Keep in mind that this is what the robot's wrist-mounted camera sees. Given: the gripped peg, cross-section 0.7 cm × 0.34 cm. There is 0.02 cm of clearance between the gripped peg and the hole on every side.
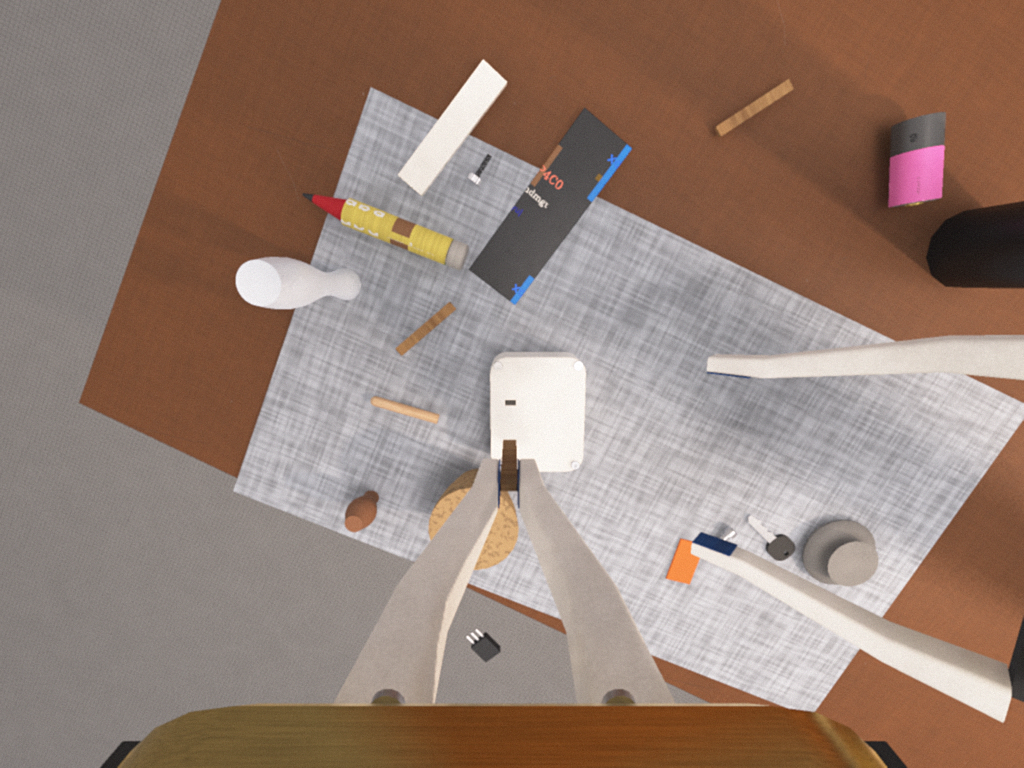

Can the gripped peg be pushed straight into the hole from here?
Yes. It's lined up and straight, so slide it straight in.
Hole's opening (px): x=510, y=402
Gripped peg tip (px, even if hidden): x=509, y=442
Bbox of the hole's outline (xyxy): [505, 399, 515, 405]
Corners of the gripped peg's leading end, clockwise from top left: x=503, y=439, x=515, y=439, x=515, y=444, x=503, y=444
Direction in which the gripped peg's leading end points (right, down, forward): [0.00, -0.22, 0.98]

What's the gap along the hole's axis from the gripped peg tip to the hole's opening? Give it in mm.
Hard to tell from nearly end-on: roughly 74 to 106 mm. A look from the side would help.
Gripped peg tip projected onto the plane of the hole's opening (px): x=510, y=402
